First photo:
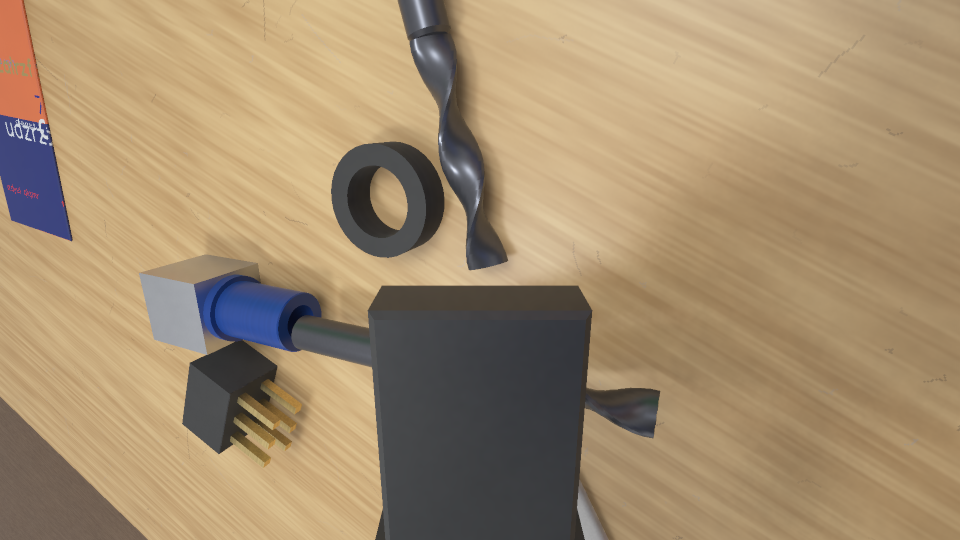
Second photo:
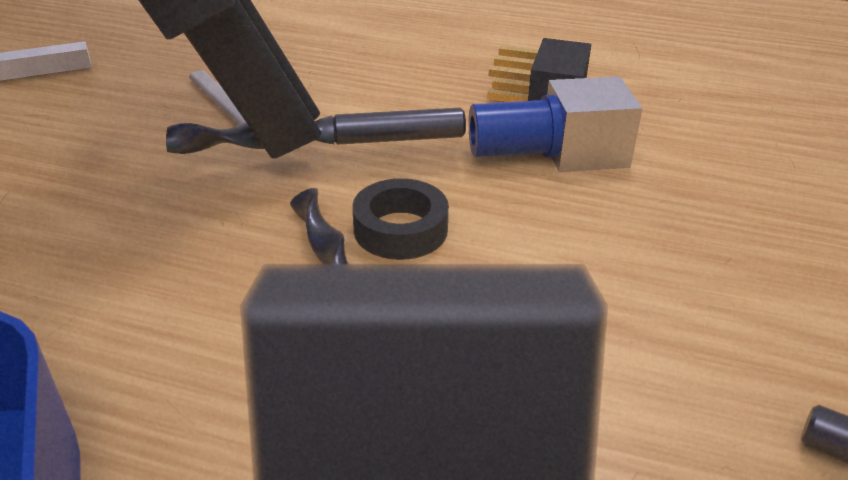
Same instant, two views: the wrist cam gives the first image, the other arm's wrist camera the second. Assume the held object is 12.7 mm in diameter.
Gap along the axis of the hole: 3.7 mm
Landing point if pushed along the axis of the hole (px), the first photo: (294, 329)
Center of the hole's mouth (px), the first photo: (301, 322)
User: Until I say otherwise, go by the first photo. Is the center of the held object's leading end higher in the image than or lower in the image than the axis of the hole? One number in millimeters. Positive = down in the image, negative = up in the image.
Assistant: +3.2
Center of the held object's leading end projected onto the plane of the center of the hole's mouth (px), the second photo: (472, 121)
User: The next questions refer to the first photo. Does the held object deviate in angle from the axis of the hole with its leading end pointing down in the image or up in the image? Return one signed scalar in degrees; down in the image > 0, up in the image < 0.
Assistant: 0
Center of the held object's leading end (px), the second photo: (463, 122)
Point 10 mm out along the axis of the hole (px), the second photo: (449, 132)
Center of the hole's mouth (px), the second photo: (472, 130)
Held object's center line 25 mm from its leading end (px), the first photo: (357, 344)
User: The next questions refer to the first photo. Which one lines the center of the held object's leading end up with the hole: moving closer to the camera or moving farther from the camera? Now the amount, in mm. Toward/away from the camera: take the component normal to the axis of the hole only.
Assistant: 2.2 mm farther
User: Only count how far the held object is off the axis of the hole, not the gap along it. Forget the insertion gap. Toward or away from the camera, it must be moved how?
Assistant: Away from the camera
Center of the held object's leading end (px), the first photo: (302, 331)
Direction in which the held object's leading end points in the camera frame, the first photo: [-0.91, -0.13, 0.40]
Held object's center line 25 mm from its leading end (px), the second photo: (405, 125)
